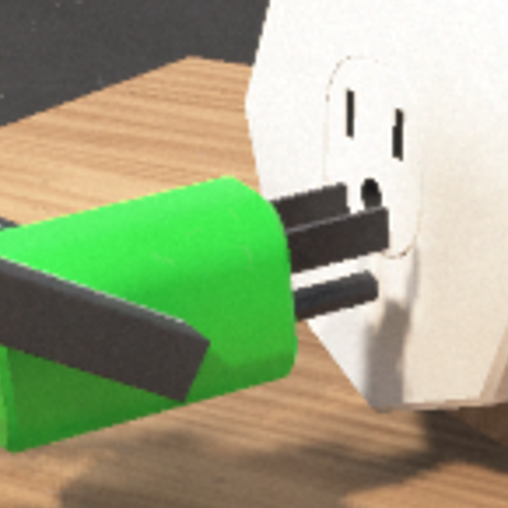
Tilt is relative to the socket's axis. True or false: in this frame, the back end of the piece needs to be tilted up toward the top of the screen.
True
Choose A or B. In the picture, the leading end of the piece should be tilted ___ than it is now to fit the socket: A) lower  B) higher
A
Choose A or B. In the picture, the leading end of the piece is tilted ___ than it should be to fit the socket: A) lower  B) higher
B
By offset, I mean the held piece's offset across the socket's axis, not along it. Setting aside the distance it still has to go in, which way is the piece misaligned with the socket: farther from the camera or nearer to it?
Nearer
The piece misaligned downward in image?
Yes
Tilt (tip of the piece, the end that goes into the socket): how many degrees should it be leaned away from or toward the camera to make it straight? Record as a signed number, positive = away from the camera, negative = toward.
8°
